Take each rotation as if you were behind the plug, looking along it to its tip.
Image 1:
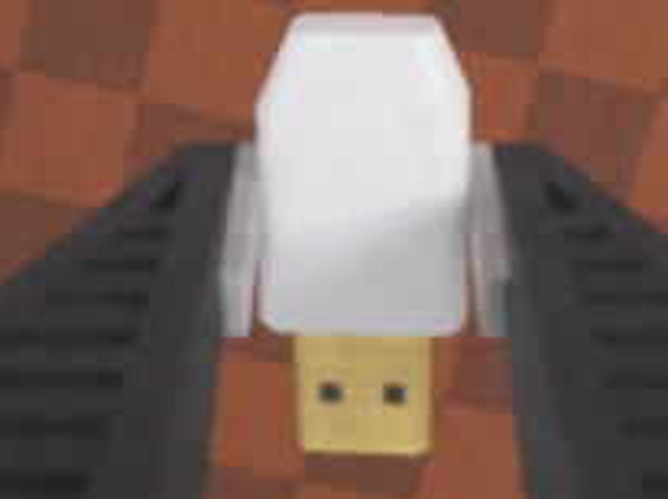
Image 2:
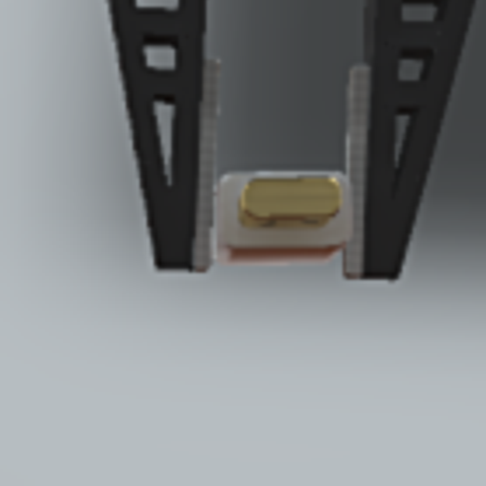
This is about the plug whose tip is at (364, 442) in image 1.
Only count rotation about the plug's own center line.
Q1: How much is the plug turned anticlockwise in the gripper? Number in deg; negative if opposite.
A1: -4
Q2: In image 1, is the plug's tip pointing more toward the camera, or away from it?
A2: Away
